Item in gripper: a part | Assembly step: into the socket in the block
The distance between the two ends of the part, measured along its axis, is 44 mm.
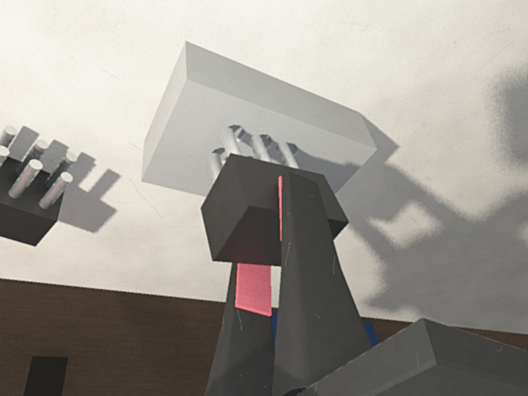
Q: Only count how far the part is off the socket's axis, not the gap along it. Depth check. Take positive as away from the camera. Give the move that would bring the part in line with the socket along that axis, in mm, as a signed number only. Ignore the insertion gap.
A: +4.8
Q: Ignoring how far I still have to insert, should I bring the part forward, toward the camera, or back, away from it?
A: I should bring it back.
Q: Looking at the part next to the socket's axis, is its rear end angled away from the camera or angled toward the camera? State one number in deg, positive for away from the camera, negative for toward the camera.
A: -1.4
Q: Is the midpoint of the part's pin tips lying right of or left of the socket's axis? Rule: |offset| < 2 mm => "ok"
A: Left
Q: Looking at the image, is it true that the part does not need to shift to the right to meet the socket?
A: No
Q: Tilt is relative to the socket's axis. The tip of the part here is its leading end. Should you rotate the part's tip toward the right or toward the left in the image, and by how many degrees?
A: Toward the right, 7.4°
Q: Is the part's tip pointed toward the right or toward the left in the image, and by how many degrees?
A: Toward the left, 7.4°
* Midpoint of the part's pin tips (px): (248, 152)
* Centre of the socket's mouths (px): (255, 153)
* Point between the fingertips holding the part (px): (274, 209)
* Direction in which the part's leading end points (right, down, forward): [-0.26, -0.71, 0.66]
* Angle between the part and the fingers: 15.5°
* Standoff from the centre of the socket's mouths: 0.39 cm
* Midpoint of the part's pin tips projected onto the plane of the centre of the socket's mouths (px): (247, 145)
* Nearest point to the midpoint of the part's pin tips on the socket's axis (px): (256, 160)
